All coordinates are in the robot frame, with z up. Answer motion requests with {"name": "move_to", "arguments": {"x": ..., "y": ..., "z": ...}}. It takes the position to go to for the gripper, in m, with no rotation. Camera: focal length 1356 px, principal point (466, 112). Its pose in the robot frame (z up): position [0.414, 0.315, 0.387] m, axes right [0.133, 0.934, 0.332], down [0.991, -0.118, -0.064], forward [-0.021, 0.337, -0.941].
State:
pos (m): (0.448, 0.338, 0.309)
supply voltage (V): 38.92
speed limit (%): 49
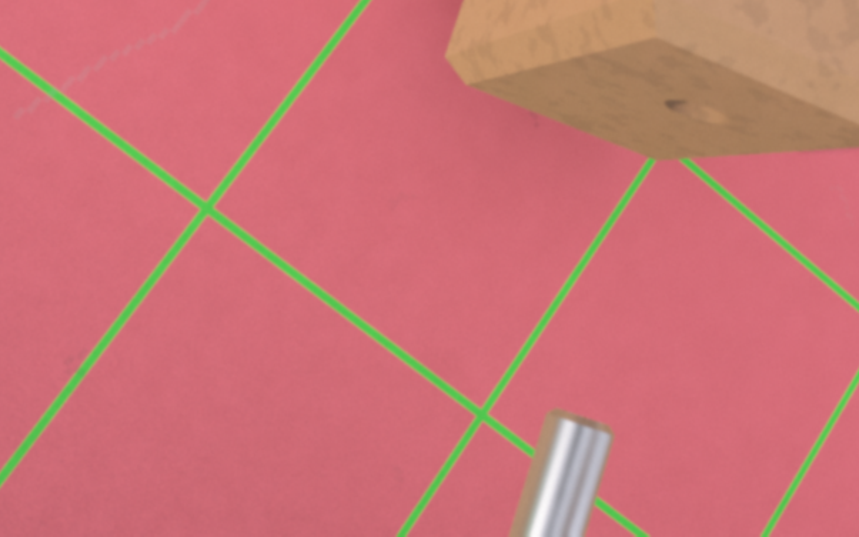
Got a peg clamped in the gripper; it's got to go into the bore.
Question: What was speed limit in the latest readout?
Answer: 49%
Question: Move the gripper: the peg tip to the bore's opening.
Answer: {"name": "move_to", "arguments": {"x": 0.431, "y": 0.352, "z": 0.302}}
